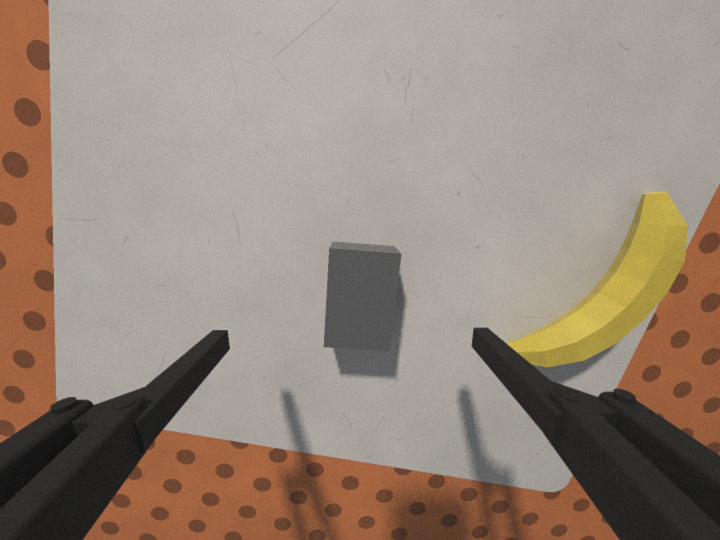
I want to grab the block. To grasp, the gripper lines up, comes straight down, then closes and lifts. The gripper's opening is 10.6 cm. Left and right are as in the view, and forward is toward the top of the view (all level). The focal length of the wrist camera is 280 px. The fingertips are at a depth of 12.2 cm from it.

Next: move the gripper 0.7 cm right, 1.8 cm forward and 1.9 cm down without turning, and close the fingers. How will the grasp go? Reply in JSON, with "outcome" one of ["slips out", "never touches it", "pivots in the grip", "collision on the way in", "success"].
{"outcome": "never touches it"}

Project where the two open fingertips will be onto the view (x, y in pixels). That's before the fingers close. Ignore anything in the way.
[255, 285] and [472, 285]

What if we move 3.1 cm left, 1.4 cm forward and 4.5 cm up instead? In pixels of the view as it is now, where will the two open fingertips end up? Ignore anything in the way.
[28, 376] and [435, 370]

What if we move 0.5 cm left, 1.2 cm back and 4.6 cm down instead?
[255, 321] and [431, 320]
